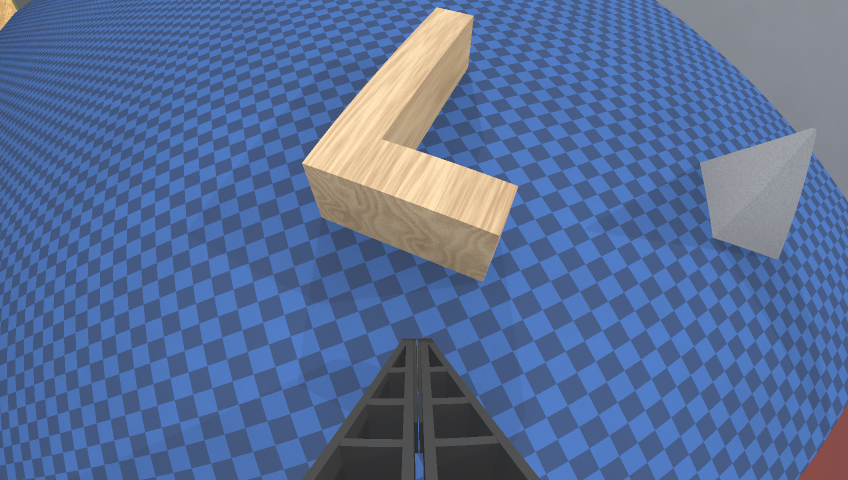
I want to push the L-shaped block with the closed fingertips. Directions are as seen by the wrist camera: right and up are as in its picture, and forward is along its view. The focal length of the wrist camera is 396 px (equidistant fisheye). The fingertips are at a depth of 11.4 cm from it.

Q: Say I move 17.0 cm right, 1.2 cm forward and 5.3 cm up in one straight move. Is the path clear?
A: No.

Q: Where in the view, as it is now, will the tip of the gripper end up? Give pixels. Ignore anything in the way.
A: (789, 197)

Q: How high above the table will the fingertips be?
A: 2.7 cm
